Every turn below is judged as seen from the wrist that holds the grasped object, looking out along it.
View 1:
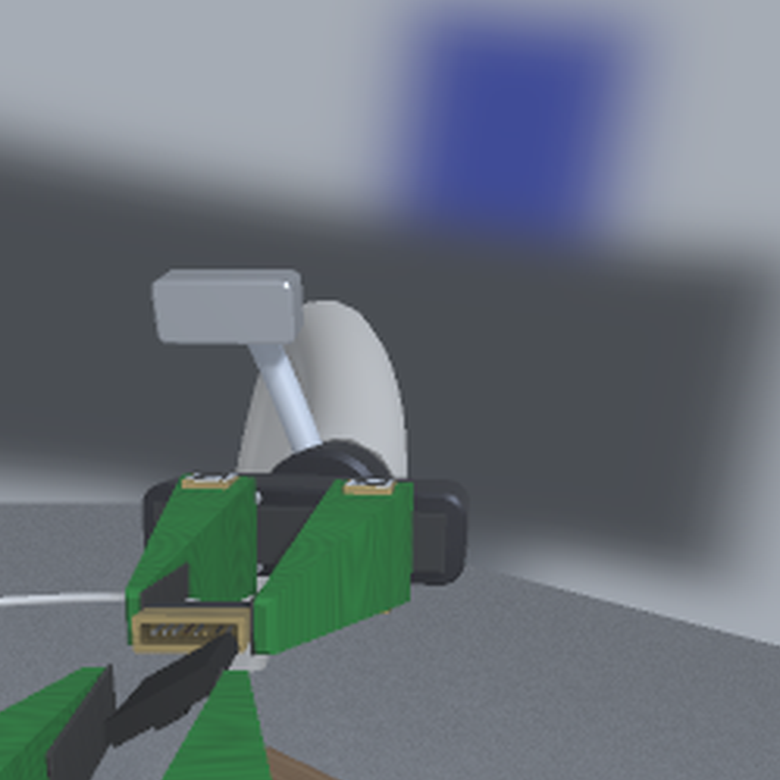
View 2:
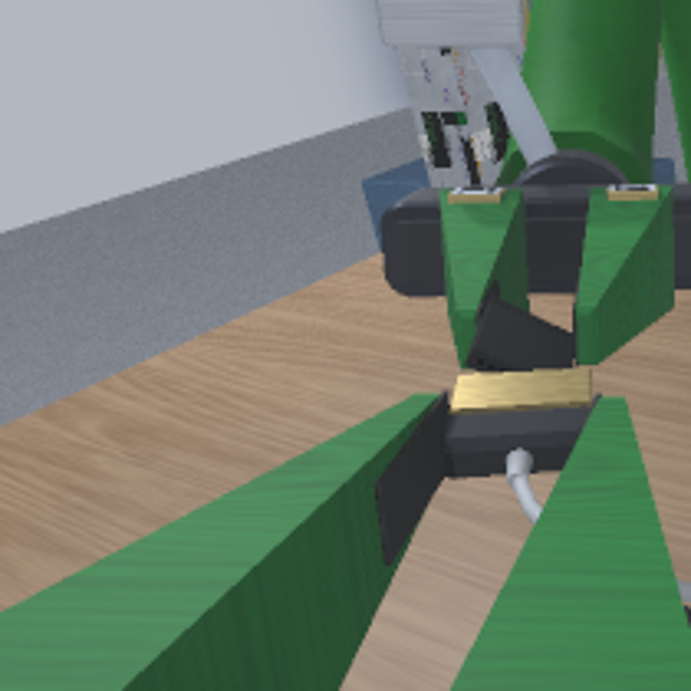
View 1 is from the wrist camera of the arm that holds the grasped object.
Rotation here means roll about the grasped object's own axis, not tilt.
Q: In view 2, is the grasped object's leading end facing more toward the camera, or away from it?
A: Toward

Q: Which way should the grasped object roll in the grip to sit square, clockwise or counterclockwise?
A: Clockwise
